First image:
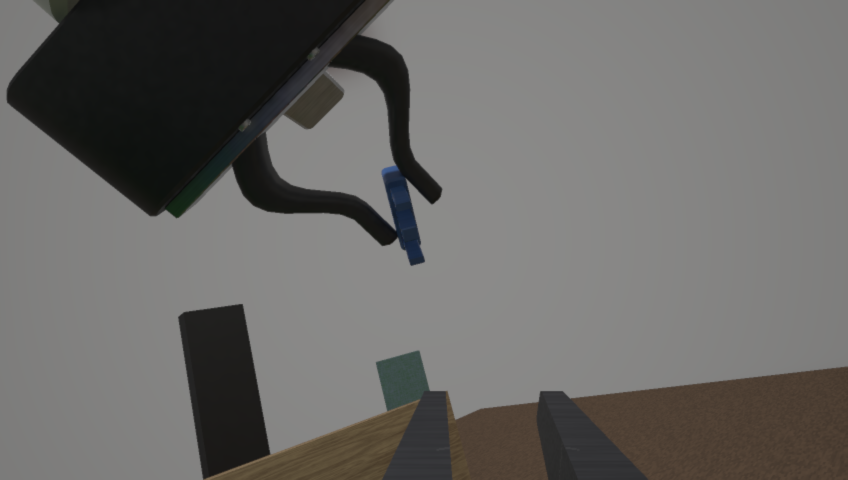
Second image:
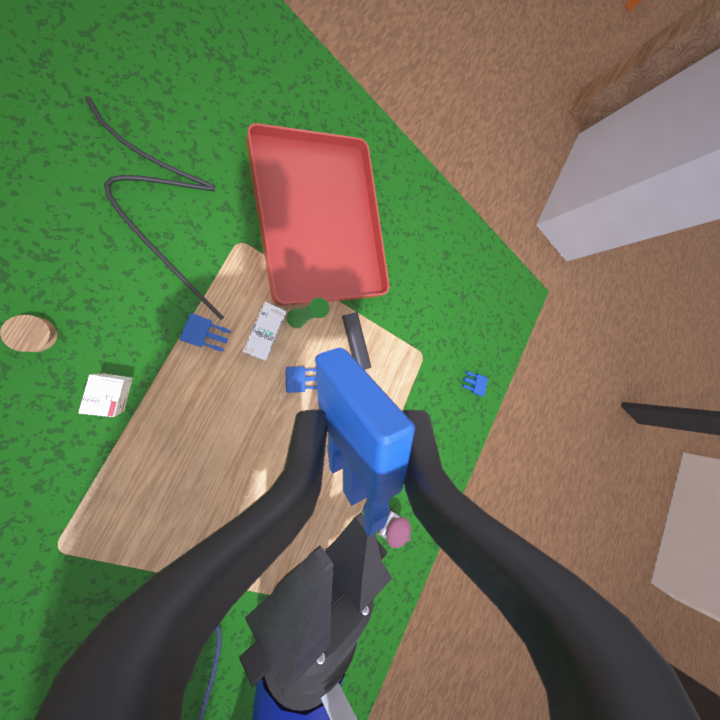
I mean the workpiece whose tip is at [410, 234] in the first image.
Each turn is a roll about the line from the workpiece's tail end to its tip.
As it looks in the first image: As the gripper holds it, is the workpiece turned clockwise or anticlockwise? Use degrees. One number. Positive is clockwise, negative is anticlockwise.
30

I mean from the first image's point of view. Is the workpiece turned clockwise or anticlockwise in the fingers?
clockwise
